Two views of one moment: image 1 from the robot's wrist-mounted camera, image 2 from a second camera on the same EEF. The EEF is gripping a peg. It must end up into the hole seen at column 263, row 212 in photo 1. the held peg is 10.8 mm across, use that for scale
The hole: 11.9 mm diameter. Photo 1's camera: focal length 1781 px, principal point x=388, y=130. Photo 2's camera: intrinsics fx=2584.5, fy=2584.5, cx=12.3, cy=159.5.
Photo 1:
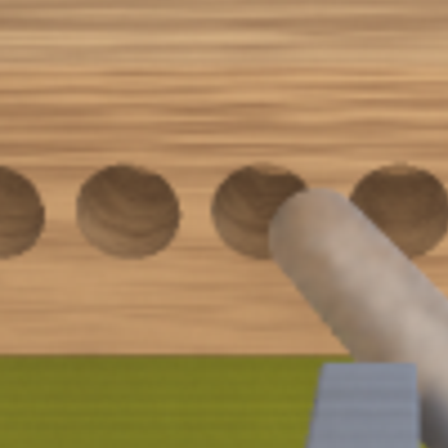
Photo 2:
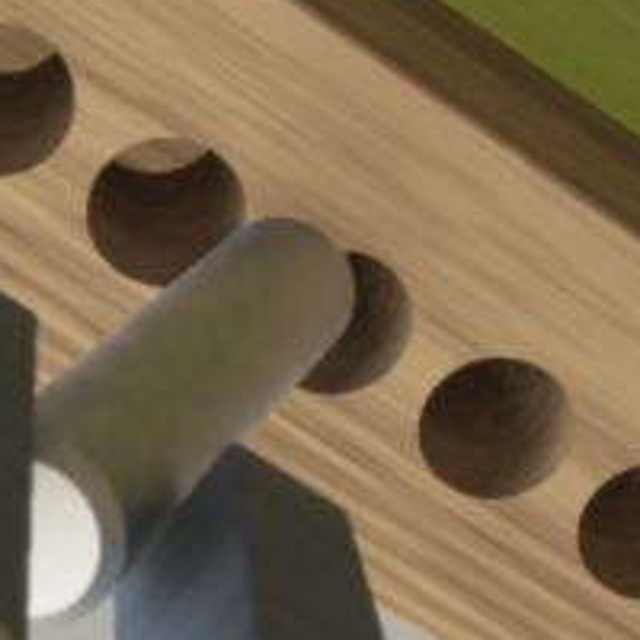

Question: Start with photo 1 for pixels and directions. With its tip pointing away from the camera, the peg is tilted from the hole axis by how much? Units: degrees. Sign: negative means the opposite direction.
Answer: 7
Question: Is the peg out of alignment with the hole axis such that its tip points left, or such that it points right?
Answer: Left
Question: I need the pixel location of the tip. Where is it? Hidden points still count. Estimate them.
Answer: x=311, y=230
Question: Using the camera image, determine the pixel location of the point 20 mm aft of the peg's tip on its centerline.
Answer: x=370, y=296
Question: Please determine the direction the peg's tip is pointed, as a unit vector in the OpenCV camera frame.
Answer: [-0.34, -0.28, 0.90]
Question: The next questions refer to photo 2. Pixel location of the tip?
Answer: x=285, y=285
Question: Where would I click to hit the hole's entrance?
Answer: x=333, y=322
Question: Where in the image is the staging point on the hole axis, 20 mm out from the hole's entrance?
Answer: x=362, y=439
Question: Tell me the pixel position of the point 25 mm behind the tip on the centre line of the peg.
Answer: x=194, y=373
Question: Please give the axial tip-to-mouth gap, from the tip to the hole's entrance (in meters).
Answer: 0.0025 m
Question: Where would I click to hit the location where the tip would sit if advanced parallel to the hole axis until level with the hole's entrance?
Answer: x=282, y=272
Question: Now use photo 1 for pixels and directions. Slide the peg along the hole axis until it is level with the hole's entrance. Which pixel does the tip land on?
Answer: x=312, y=221
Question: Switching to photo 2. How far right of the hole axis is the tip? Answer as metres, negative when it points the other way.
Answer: -0.0028
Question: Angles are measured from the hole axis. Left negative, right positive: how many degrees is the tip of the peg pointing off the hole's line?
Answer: 16°
